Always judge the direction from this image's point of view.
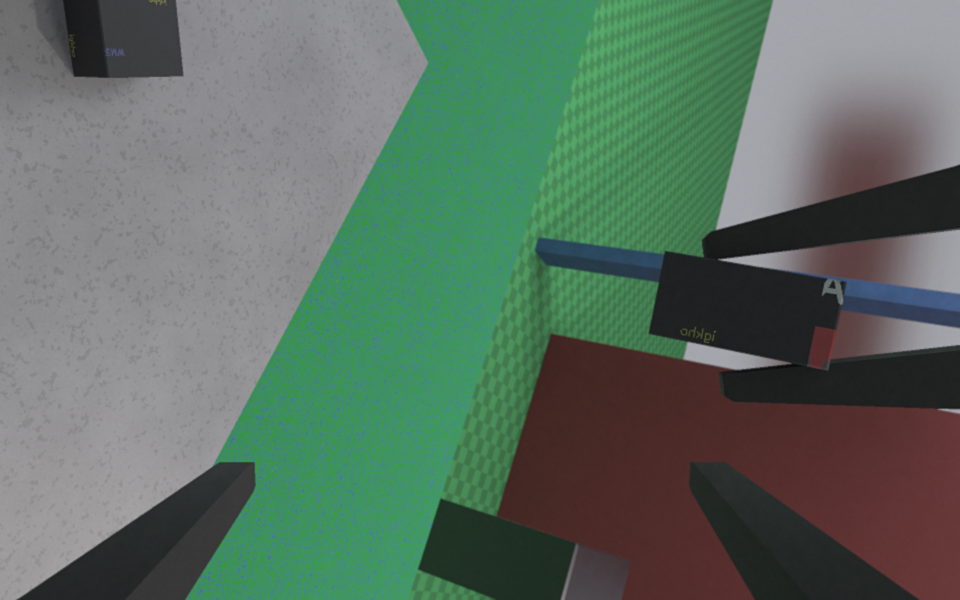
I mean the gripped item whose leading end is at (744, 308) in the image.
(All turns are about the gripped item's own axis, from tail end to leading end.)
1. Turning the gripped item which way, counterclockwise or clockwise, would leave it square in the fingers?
counterclockwise

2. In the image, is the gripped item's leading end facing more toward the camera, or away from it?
toward

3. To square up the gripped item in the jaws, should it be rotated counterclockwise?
yes
